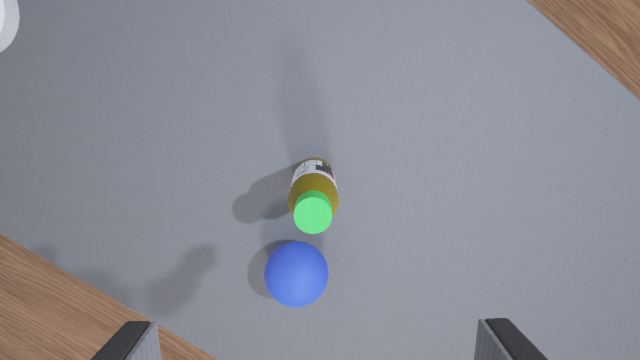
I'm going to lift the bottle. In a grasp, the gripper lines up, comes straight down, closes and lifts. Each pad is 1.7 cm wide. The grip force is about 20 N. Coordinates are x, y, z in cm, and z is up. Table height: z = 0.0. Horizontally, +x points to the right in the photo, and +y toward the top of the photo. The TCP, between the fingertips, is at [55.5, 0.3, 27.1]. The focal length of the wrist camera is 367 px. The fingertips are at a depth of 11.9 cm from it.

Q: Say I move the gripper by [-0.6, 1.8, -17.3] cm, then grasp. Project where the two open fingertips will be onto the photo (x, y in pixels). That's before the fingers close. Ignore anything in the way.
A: [243, 172] and [376, 171]

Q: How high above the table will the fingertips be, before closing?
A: 9.8 cm

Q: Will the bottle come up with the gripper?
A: No

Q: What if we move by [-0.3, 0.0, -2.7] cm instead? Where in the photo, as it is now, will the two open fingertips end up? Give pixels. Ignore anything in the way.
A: [180, 298] and [439, 296]

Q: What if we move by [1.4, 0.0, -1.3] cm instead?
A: [213, 318] and [498, 316]

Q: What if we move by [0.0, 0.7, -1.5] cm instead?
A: [175, 298] and [460, 296]

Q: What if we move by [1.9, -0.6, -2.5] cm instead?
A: [235, 313] and [493, 311]
